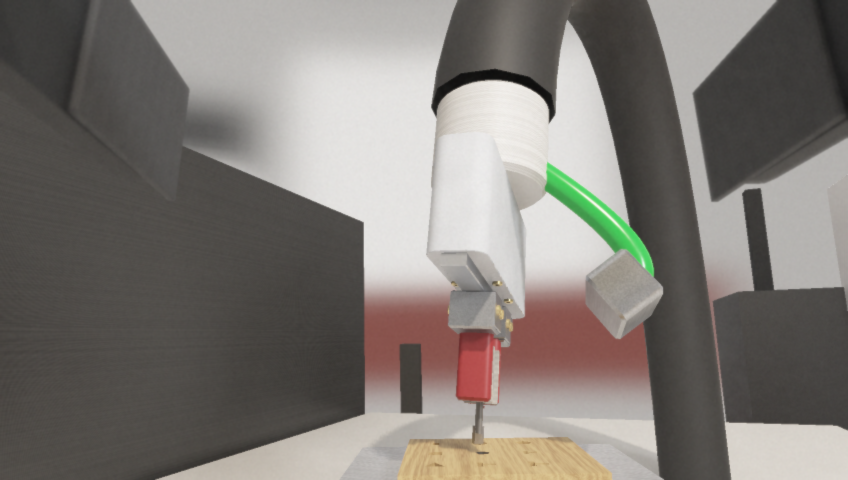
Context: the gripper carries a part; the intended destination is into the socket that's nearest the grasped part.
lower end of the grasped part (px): (477,443)
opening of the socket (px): (482,452)
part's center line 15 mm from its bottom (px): (479,411)
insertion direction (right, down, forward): [0.02, 0.99, -0.17]
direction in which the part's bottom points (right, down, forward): [-0.07, 0.97, -0.22]
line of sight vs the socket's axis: 79°
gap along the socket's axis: 4.5 mm
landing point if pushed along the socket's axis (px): (478,453)
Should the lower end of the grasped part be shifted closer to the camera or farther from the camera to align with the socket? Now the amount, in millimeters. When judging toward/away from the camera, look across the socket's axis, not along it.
Can't tell exactly from this view: probably between 7.0 mm closer and 3.0 mm farther. A closer look or another angle would help.
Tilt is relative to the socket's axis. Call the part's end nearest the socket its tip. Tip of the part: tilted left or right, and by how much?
Left by 5°
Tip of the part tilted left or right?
Left
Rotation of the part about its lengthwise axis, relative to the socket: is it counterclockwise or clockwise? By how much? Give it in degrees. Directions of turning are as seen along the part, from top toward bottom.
Can't tell exactly from this view: somewhere between 30° clockwise and 9° counterclockwise. I'd look again from closer, or from another side.
